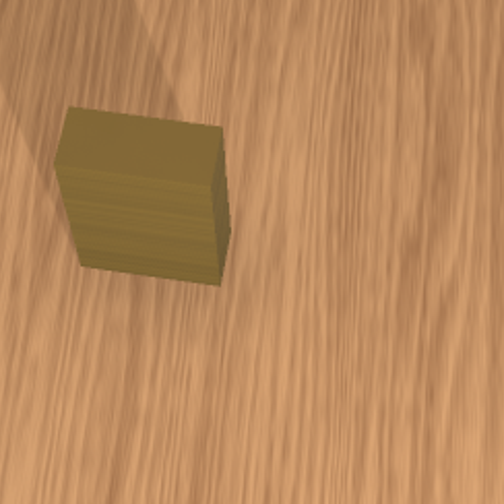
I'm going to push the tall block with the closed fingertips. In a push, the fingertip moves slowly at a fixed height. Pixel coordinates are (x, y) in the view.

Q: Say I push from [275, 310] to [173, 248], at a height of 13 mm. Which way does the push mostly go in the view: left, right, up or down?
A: left

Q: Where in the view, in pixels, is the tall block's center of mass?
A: [148, 200]

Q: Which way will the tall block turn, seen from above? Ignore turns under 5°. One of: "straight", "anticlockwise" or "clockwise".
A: straight
